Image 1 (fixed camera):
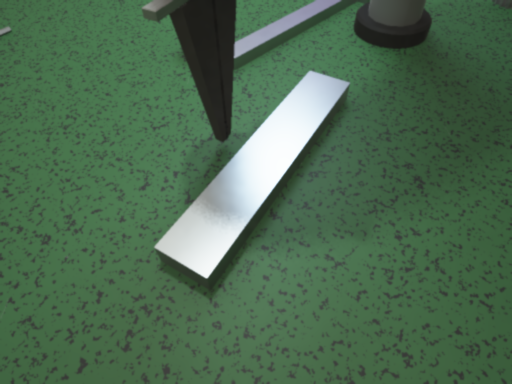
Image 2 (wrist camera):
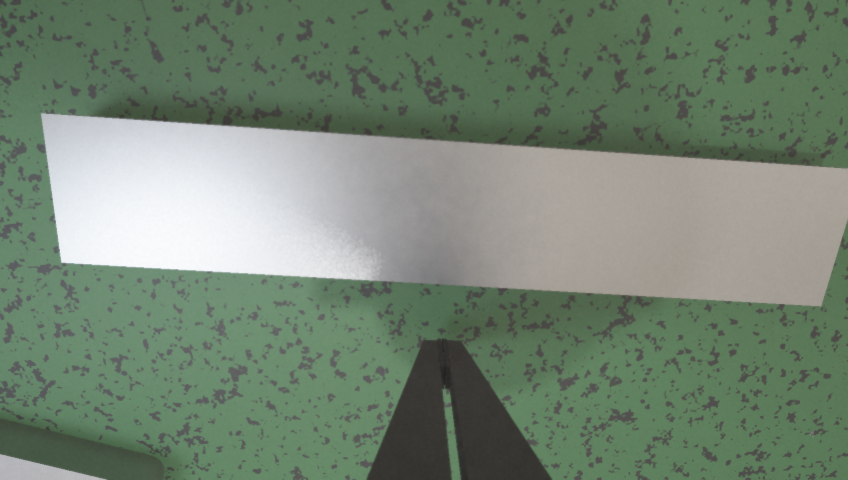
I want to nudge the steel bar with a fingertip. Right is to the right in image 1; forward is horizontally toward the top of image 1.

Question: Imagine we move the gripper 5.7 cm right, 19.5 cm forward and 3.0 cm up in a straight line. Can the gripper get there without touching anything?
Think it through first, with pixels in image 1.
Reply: Path of the gripper's tip: [223, 137] to [279, 3]
Height above the table: 0.9 cm to 4.0 cm
Nothing is in the way.
Answer: Yes
